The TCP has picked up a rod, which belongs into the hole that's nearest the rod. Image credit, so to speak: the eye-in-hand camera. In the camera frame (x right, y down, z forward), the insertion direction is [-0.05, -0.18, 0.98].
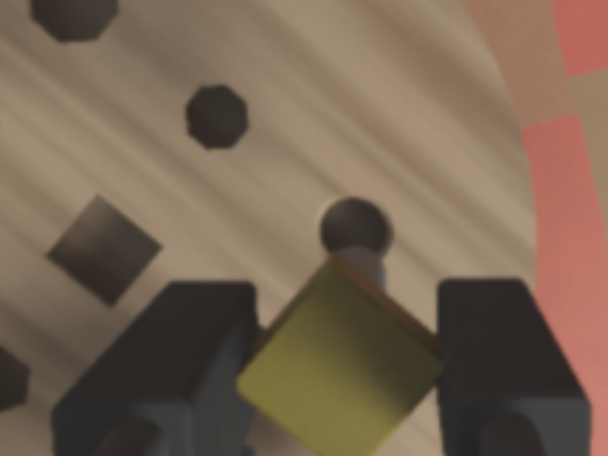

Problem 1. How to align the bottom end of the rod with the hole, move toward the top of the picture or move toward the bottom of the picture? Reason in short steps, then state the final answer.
Tip at (356, 276), hole at (353, 232)
Gap along the axis ≈ 25.2 mm
Pushed straight in, it lands at (361, 243)
Its miss has a component of 11.5 px toward the bottom of the picture
Scale that way ≈ 6.22 px/mm
Offset = 11.5 / 6.22 = 1.8 mm
Final answer: Up
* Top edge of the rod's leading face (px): (355, 246)
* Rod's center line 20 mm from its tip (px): (350, 311)
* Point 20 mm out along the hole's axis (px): (348, 256)
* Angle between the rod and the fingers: 0°
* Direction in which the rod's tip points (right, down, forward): [-0.05, -0.18, 0.98]
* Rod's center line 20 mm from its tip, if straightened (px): (350, 311)
